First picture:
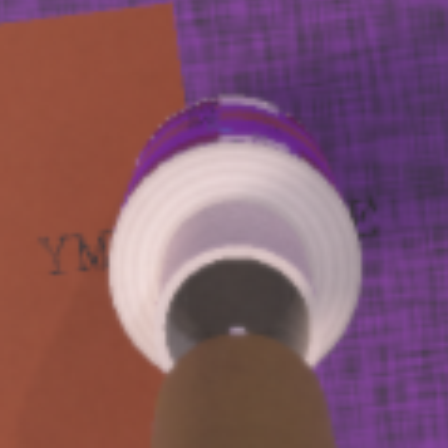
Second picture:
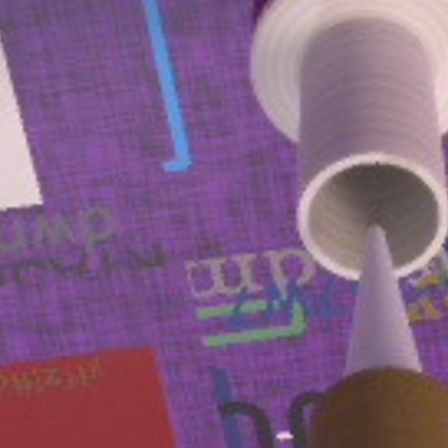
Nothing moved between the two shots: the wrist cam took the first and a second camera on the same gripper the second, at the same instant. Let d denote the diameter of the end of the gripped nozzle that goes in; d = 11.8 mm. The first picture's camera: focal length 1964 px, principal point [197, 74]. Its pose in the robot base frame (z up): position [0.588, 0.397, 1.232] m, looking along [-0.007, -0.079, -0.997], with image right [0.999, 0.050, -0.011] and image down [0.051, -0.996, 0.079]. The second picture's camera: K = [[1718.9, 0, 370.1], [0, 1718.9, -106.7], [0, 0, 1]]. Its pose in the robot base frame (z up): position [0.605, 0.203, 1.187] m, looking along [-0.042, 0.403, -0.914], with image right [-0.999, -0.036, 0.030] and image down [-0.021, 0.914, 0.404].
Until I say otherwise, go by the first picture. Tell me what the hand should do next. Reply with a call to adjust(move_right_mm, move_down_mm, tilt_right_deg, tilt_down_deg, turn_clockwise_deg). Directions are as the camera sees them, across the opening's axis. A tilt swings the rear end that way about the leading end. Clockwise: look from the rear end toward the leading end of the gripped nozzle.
adjust(0.0, 0.0, 0, 0, 0)
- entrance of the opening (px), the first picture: [237, 329]
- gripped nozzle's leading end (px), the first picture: [237, 335]
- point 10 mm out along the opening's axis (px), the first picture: [238, 346]
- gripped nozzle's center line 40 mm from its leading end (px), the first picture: [241, 417]
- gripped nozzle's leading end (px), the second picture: [375, 232]
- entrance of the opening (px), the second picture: [373, 218]
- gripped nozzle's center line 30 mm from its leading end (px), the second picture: [382, 371]
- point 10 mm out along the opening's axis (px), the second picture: [376, 260]
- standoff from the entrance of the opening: 4 mm
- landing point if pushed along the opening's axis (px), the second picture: [374, 218]
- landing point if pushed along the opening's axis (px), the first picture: [237, 329]

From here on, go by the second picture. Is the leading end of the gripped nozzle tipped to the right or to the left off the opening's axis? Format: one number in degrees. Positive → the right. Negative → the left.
0

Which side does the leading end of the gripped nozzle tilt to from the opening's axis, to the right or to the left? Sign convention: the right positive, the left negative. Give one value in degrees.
0
